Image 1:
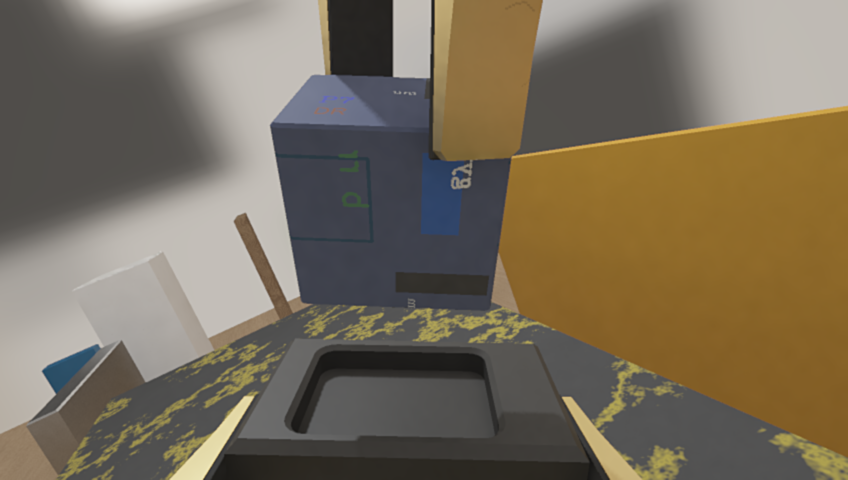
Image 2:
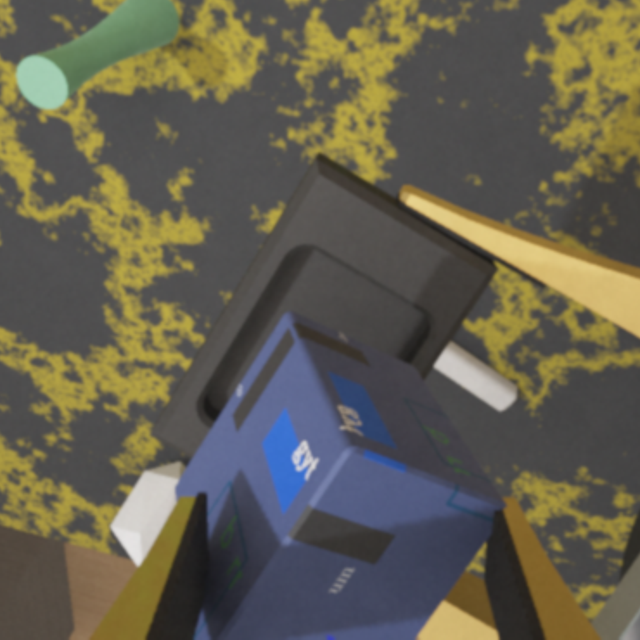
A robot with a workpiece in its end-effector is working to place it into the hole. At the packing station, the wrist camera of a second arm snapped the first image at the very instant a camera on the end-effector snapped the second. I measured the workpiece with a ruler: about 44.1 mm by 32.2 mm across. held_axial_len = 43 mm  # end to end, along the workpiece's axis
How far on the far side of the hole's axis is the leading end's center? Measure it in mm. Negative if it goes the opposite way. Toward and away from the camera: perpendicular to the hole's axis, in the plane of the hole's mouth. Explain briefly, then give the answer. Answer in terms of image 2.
Image 2: leading end at [297, 426], hole at [315, 369]
Image 1: leading end at [400, 266], hole at [399, 383]
Let g be the gap along the axis, d the offset away from image 2's camera, and s the offset to the right in image 2
s ≈ -2.4 mm
In image 2 it looks 11.7 mm out along the axis: 0.39 g + 0.92 d + 0.01 s = 11.7
In image 1 it looks 29.0 mm out along the axis: 0.83 g - 0.19 d - 0.52 s = 29.0
Solving: g = 33.1 mm, d = -1.3 mm
Answer: -1.3
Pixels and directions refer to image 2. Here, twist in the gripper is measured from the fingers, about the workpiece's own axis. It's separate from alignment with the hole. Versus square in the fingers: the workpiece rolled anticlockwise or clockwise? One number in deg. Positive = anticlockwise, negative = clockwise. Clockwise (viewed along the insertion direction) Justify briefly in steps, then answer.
Across its leading end, its midline runs from [243, 508] to [353, 341]
Square in the fingers, that would run from [298, 511] to [295, 333]
So it's rolled about 33° clockwise
Answer: -33
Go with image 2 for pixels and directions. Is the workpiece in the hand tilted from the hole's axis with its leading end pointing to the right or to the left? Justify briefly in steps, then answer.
Leading end at [297, 426]
30 mm back along its center line: [335, 530]
If it were straight, that would be at [284, 510]
The difference has a component of 53.4 px to the right
At about 6.0 px/mm, that's 53.4 / 6.0 = 8.9 mm
Its back end leans asin(8.9 / 30) = 17° that way, so its leading end points to the left
Answer: left
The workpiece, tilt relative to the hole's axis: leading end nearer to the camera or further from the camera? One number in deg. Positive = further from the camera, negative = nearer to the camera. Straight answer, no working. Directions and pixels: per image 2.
-7
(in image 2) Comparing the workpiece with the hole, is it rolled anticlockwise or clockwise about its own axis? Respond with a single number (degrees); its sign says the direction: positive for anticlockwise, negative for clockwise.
-1
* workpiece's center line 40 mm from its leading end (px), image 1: [398, 115]
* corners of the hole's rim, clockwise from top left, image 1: [322, 346], [483, 349], [502, 434], [285, 429]
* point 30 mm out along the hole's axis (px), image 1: [399, 281]
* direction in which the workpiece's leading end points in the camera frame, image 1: [-0.02, 0.82, 0.57]
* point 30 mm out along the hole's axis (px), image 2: [308, 426]
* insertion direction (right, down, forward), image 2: [-0.02, -0.21, 0.98]
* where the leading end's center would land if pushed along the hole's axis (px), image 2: [306, 363]
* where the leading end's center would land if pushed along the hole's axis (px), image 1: [400, 378]
